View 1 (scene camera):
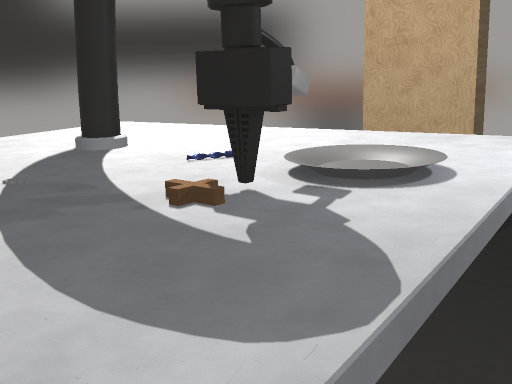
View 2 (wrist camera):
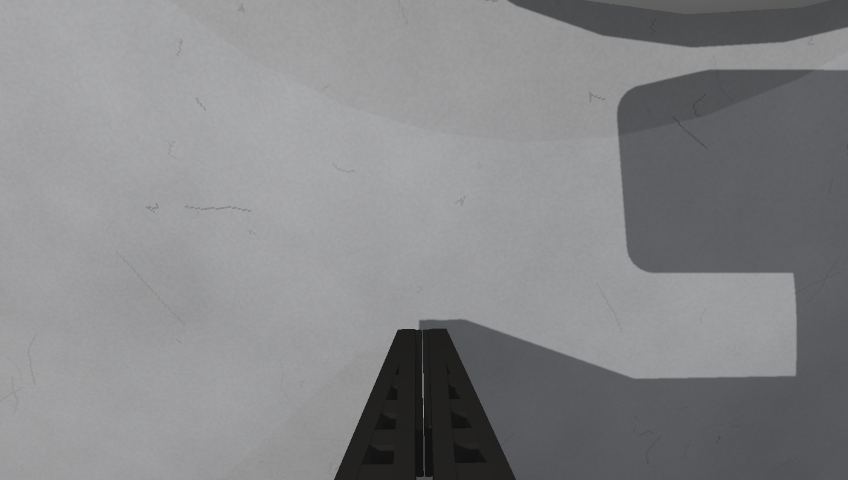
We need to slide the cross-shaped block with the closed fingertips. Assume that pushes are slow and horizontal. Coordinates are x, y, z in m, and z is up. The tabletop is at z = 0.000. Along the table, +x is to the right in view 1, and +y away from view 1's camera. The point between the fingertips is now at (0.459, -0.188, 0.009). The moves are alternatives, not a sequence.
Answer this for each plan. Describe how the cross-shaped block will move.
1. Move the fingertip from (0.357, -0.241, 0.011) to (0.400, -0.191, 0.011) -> It slides, and turns clockwise by about 50° (seen from above).
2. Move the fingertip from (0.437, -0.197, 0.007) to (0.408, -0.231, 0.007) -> It slides along with almost no turn.
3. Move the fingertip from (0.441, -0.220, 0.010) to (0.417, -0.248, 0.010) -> It slides, and turns clockwise by about 25° (seen from above).
